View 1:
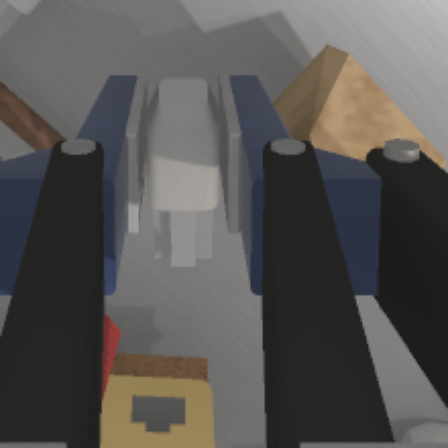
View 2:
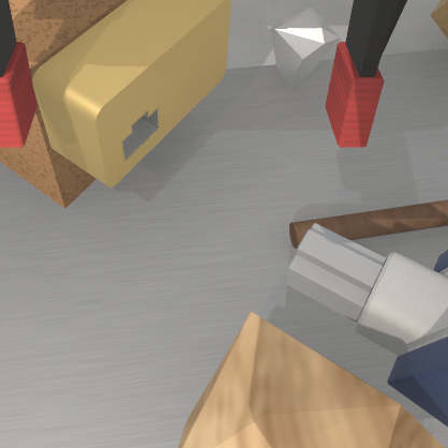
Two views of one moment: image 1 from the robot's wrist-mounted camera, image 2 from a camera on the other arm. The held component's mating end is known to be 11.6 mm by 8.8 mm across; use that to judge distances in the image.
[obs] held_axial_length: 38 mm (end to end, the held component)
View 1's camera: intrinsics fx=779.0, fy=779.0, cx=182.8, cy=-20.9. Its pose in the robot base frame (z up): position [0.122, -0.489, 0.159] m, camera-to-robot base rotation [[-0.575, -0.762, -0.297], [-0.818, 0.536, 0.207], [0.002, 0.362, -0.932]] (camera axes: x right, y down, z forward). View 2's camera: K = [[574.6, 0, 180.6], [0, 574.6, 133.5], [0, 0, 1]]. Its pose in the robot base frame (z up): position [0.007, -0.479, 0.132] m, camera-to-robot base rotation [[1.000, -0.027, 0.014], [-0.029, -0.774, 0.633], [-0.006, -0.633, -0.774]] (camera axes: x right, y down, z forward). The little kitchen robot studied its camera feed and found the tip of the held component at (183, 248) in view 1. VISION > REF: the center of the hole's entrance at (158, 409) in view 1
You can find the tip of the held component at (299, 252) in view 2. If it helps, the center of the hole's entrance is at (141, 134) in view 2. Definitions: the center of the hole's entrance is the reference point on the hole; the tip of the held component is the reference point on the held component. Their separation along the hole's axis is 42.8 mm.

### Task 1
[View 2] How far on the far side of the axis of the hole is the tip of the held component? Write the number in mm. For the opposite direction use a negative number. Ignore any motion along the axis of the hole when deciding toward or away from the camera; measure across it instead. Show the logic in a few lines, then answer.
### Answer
View 2: tip at (299, 252), hole at (141, 134)
View 1: tip at (183, 248), hole at (158, 409)
Let g be the gap along the axis, d the offset away from view 2's camera, and s the offset downward in view 2
s ≈ 3.5 mm
In view 2 it looks 38.9 mm out along the axis: 0.9 g + 0.44 d - 0.01 s = 38.9
In view 1 it looks 2.3 mm across the axis (right is positive): -0.53 d + 0.85 s = 2.3
Solving: g = 42.6 mm, d = 1.3 mm
=> +1.3

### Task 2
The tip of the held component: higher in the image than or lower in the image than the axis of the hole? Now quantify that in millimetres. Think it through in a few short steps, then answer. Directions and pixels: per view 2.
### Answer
Tip at (299, 252), hole at (141, 134)
Gap along the axis ≈ 42.8 mm
Pushed straight in, it lands at (135, 149)
Its miss has a component of 15.6 px toward the bottom of the picture
Scale that way ≈ 4.43 px/mm
Offset = 15.6 / 4.43 = 3.5 mm
=> 3.5 mm lower

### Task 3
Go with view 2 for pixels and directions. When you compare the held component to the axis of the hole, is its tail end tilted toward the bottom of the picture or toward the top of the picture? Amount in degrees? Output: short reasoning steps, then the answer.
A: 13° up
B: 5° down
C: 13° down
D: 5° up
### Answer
Tip at (299, 252)
20 mm back along its center line: (398, 304)
If it were straight, that would be at (393, 312)
The difference has a component of 9.2 px toward the top of the picture
At about 5.43 px/mm, that's 9.2 / 5.43 = 1.7 mm
Its tail end leans asin(1.7 / 20) = 5° that way, so its tip points toward the bottom of the picture
=> D
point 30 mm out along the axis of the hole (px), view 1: (167, 305)
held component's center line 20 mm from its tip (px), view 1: (183, 169)
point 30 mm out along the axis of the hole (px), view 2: (253, 203)
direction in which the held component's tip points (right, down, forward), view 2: [-0.83, -0.40, 0.39]
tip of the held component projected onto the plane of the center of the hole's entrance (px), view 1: (169, 399)
